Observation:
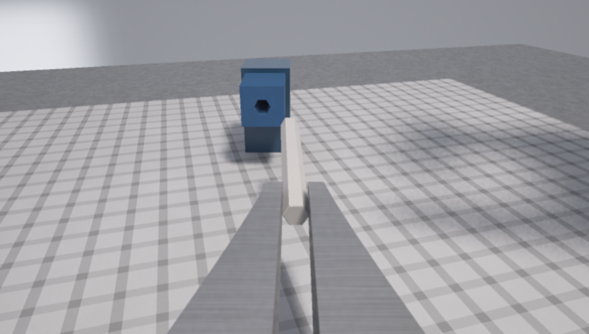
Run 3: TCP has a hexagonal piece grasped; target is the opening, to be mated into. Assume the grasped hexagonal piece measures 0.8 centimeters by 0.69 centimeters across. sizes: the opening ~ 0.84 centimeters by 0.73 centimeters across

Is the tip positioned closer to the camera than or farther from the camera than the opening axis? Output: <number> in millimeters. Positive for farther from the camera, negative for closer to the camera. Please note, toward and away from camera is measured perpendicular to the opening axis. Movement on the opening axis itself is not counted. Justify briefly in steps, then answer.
Tip at (289, 124), opening at (262, 107)
Gap along the axis ≈ 27.4 mm
Pushed straight in, it lands at (290, 106)
Its miss has a component of 4.3 px closer to the camera
Scale that way ≈ 1.89 px/mm
Offset = 4.3 / 1.89 = 2.3 mm
Final answer: -2.3
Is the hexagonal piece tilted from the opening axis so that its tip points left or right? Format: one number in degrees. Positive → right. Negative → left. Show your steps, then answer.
Tip at (289, 124)
50 mm back along its center line: (293, 176)
If it were straight, that would be at (288, 174)
The difference has a component of 5.4 px right
At about 2.93 px/mm, that's 5.4 / 2.93 = 1.8 mm
Its tail end leans asin(1.8 / 50) = 2° that way, so its tip points left
Final answer: -2
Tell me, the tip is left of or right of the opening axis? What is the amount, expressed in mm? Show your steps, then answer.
Tip at (289, 124), opening at (262, 107)
Gap along the axis ≈ 27.4 mm
Pushed straight in, it lands at (290, 106)
Its miss has a component of 27.7 px right
Scale that way ≈ 1.96 px/mm
Offset = 27.7 / 1.96 = 14.1 mm
Final answer: right, 14.1 mm
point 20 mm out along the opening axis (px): (259, 119)
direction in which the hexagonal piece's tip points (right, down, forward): [-0.04, -0.44, 0.90]
